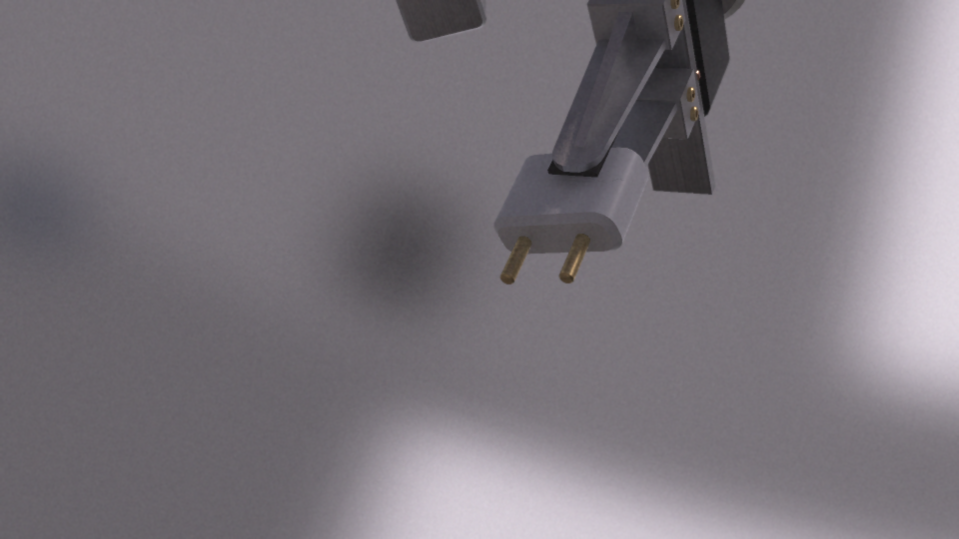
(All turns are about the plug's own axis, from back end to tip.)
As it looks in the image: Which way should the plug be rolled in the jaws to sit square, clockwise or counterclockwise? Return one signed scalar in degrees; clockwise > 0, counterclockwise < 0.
10

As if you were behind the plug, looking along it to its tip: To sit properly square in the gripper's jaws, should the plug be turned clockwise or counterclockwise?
counterclockwise

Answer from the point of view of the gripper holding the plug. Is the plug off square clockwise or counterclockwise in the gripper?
clockwise

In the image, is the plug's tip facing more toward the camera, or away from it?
toward

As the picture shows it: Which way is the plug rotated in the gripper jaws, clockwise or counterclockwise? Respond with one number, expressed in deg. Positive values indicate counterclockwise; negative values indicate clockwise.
10
